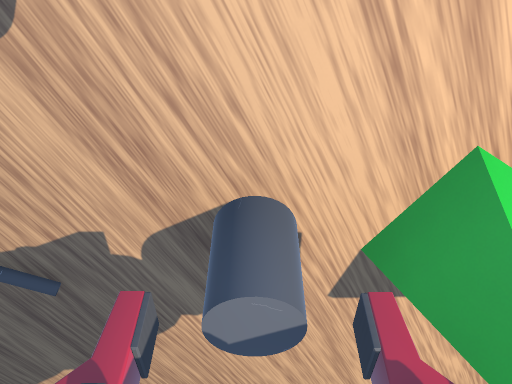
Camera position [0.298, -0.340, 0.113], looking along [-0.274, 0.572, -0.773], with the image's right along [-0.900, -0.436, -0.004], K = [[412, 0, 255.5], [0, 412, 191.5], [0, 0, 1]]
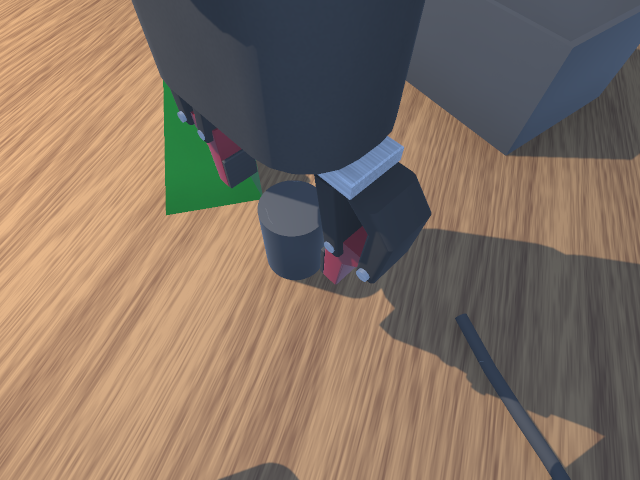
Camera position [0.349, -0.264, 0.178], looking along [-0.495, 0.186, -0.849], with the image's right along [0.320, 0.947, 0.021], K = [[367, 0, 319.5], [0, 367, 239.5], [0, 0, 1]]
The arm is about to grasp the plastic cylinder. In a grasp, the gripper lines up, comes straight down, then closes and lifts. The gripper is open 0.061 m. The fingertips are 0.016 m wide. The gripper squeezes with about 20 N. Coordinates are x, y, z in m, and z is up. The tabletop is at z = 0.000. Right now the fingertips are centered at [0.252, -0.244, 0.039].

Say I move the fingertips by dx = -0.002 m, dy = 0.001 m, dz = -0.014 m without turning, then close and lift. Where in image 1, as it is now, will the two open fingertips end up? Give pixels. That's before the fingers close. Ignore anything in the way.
[169, 275] and [352, 276]

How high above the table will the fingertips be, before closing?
0.025 m

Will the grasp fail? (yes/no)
no
